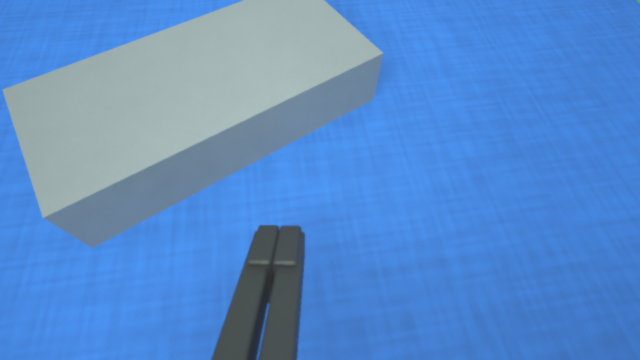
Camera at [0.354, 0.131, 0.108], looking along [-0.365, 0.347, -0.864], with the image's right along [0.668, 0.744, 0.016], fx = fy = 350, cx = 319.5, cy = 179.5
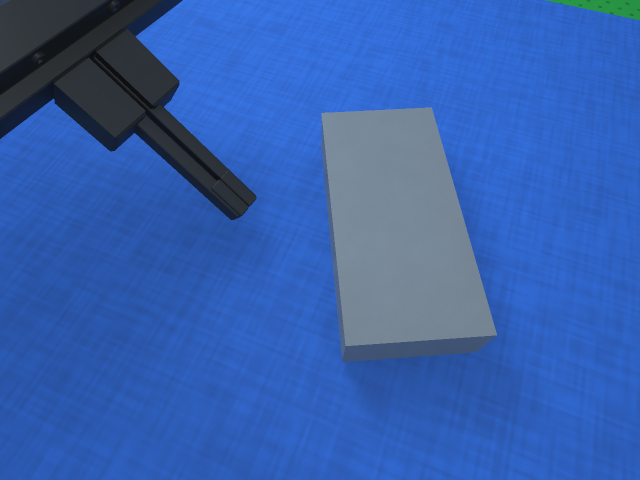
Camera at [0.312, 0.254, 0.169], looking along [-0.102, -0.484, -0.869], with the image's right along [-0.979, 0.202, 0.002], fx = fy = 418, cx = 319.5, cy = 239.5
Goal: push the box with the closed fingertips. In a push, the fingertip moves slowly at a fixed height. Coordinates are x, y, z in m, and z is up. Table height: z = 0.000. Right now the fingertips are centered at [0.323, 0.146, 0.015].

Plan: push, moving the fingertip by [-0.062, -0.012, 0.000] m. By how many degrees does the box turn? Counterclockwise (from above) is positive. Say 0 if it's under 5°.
-23

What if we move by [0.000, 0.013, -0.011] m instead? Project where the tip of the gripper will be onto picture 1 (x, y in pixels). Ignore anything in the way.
[316, 228]
